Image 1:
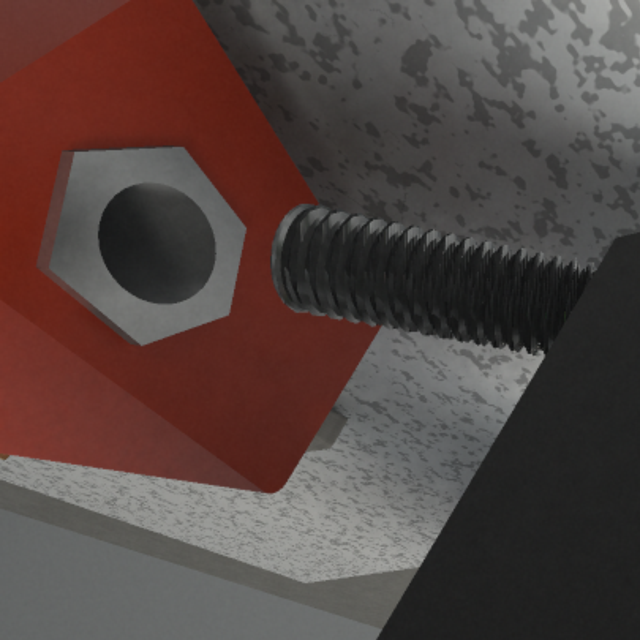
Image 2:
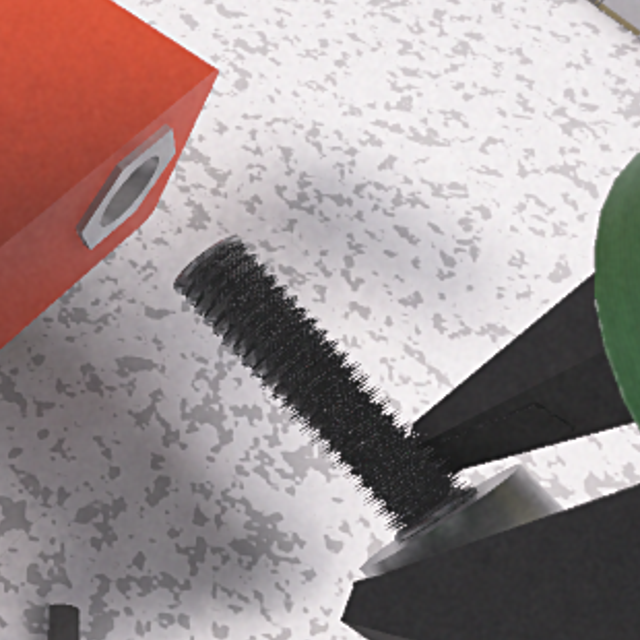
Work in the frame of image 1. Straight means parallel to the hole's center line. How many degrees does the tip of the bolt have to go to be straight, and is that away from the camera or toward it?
11°, away from the camera
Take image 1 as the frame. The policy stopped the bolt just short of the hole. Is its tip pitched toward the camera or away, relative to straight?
Its tip is pitched toward the camera.
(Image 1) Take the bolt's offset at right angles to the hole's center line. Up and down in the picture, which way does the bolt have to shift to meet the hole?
Down
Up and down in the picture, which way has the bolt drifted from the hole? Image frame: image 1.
Up
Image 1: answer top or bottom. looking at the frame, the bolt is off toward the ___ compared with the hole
top
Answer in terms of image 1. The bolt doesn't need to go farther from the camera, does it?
No, it doesn't.
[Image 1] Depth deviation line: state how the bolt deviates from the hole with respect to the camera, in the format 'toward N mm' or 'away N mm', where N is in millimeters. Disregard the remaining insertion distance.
away 2.1 mm
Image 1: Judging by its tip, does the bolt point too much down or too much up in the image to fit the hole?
up
